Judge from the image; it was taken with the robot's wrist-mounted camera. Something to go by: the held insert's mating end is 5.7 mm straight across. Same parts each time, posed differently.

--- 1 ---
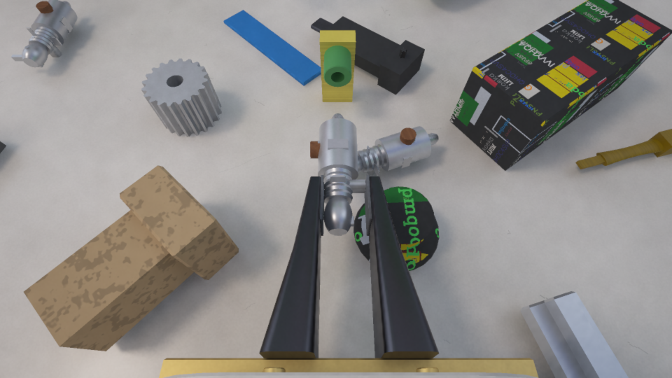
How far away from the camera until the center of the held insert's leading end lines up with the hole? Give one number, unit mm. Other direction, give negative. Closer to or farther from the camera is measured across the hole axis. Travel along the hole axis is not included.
0.0
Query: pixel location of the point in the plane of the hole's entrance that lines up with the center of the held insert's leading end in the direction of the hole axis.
[337, 77]

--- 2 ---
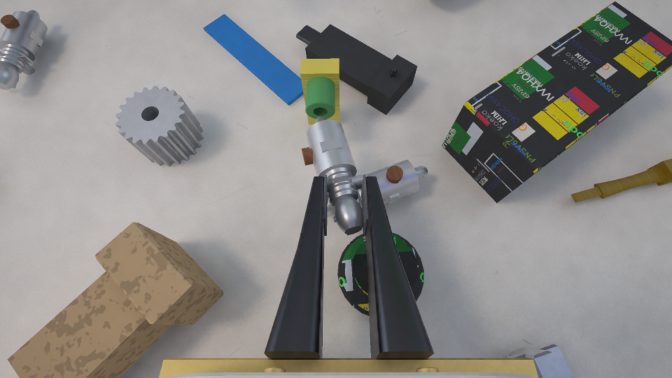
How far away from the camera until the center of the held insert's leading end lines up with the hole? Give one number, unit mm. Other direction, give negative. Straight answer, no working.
0.1
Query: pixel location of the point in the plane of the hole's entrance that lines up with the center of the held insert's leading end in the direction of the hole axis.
[320, 111]
